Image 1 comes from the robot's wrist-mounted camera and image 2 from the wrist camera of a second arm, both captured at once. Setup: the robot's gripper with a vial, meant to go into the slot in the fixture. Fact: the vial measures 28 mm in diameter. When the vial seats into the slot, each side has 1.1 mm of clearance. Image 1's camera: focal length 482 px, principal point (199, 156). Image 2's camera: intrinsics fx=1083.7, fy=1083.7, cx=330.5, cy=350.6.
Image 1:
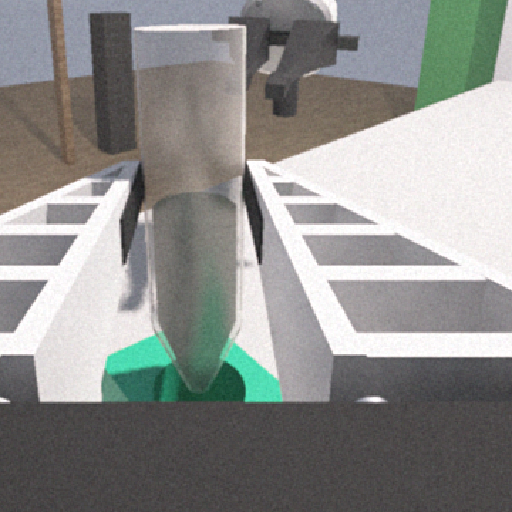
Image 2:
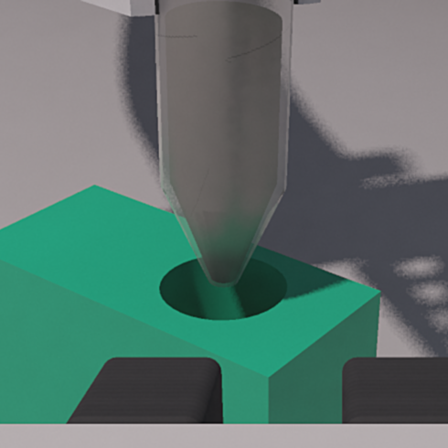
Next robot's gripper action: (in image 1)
It's lined up and straight, so push it straight in.
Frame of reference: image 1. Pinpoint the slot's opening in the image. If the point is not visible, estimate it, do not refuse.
(199, 387)
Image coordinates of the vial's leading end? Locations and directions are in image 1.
(198, 385)
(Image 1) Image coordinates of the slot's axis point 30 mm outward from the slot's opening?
(199, 309)
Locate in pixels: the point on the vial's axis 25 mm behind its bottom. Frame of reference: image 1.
(197, 318)
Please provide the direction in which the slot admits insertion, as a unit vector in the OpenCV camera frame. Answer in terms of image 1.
[0.00, 0.95, 0.32]
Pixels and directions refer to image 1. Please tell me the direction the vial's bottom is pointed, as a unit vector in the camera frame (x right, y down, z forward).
[0.02, 0.95, 0.30]
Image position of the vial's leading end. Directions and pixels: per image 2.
(223, 279)
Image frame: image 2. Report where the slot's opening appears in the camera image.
(223, 286)
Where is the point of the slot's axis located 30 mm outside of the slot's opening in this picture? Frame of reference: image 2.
(220, 169)
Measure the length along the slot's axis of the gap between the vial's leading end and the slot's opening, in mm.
1.5
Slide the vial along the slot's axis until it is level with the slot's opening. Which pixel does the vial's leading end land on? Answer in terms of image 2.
(223, 285)
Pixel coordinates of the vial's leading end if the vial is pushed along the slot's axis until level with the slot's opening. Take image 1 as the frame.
(198, 388)
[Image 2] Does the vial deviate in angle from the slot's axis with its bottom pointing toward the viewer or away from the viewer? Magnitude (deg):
0.6° away
